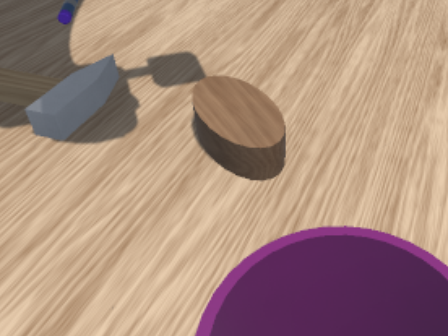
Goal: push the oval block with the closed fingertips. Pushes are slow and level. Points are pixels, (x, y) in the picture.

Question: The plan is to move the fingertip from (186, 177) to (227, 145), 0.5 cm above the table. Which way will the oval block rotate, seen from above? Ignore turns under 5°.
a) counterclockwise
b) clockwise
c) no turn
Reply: c
